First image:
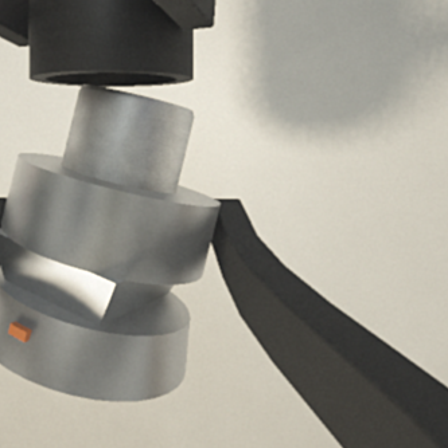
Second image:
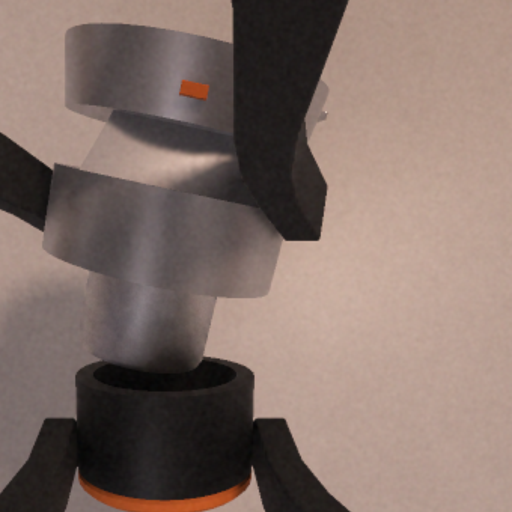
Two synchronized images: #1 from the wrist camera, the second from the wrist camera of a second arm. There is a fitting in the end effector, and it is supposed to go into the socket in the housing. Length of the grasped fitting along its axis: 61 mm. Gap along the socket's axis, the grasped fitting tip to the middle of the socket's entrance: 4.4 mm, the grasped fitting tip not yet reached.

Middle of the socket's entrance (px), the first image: (111, 80)
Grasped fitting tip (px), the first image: (137, 98)
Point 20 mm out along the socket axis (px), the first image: (110, 160)
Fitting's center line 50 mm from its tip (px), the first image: (90, 294)
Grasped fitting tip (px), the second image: (139, 350)
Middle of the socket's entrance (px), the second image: (164, 372)
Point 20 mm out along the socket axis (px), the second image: (164, 284)
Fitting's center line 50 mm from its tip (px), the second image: (185, 125)
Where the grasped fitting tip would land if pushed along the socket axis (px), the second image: (139, 369)
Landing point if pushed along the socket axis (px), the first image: (137, 80)
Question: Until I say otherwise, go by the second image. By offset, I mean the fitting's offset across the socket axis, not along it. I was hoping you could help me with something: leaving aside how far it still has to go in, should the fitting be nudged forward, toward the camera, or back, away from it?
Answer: forward
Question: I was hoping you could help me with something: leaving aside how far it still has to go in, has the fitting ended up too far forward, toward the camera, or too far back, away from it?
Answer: back
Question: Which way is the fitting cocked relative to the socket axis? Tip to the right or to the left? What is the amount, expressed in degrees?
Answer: Left, 12°
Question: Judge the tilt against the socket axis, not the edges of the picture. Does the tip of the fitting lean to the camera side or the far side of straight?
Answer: It leans to the far side, by 6°.
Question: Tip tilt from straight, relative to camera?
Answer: 6° away from the camera.
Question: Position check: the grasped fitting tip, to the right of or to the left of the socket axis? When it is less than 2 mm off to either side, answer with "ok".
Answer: Left
